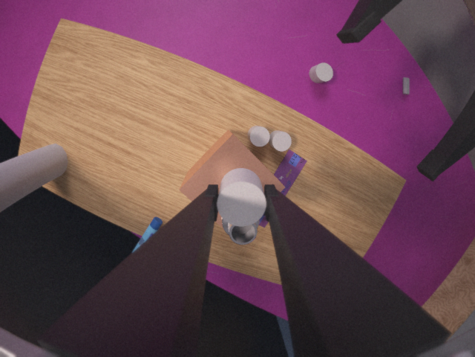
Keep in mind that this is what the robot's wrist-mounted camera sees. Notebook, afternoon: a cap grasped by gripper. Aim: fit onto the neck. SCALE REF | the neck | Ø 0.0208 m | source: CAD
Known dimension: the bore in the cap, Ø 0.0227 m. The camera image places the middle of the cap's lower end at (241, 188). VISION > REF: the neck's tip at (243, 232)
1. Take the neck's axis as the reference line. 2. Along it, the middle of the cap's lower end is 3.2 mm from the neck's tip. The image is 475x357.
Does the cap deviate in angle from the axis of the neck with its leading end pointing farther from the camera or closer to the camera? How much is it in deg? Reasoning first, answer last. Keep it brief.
If it were straight, the cap would be seen about 18° from end-on
It's seen about 21° from end-on
Its tail end leans 21 - 18 = 3° farther from the camera, so its leading end points closer to the camera
=> closer, 3°

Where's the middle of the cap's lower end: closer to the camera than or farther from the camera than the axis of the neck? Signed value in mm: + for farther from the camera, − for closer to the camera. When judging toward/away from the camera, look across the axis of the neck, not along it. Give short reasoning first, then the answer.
Leading end at (241, 188), neck at (243, 232)
Gap along the axis ≈ 3.2 mm
Pushed straight on, it lands at (240, 186)
Its miss has a component of 45.3 px closer to the camera
Scale that way ≈ 1.32 px/mm
Offset = 45.3 / 1.32 = 34.3 mm
=> -34.3

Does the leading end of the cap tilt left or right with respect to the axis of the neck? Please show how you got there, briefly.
Leading end at (241, 188)
20 mm back along its center line: (241, 200)
If it were straight, that would be at (244, 198)
The difference has a component of 3.4 px left
At about 1.71 px/mm, that's 3.4 / 1.71 = 2.0 mm
Its tail end leans asin(2.0 / 20) = 6° that way, so its leading end points right
=> right
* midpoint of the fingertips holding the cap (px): (241, 196)
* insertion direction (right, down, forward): [-0.09, -0.25, 0.96]
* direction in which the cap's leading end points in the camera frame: [0.00, -0.32, 0.95]
